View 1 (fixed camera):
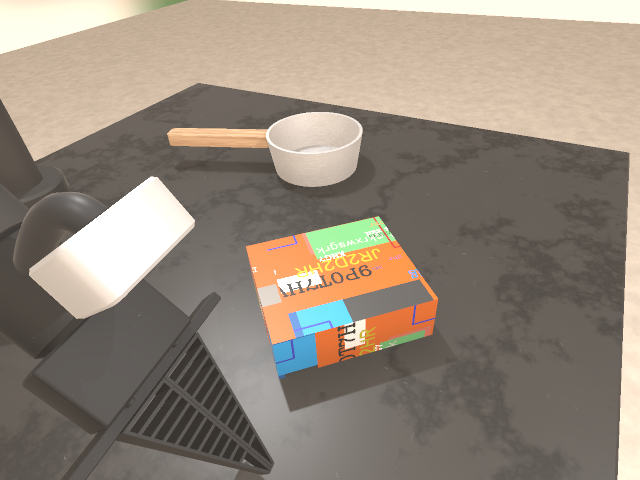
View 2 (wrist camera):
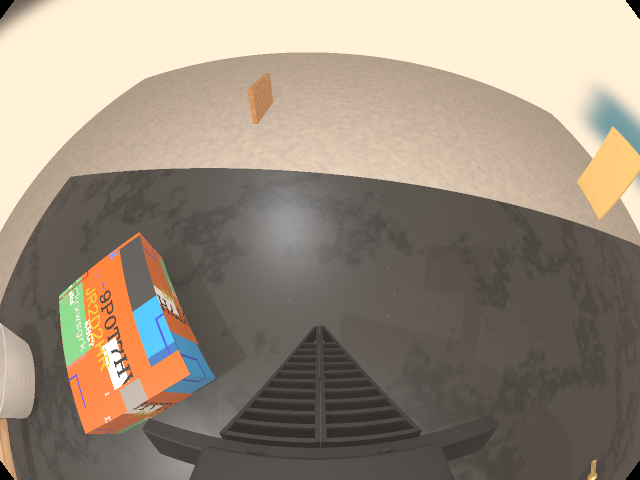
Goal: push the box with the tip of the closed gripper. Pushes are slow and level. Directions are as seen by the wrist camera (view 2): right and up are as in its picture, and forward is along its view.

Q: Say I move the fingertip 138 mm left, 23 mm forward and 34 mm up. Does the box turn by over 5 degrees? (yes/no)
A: yes

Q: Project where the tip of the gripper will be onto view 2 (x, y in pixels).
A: (138, 261)

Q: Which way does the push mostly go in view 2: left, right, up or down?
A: left

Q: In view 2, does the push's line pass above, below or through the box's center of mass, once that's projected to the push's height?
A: Above it

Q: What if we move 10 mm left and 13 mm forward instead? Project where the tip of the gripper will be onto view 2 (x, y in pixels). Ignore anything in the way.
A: (301, 324)

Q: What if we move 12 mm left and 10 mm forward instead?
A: (298, 325)

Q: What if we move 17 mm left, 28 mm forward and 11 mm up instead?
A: (292, 300)

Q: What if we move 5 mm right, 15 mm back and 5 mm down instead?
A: (329, 352)

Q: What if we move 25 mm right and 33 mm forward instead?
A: (356, 313)

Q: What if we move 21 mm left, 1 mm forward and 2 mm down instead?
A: (282, 334)

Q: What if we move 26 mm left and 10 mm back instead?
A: (267, 337)
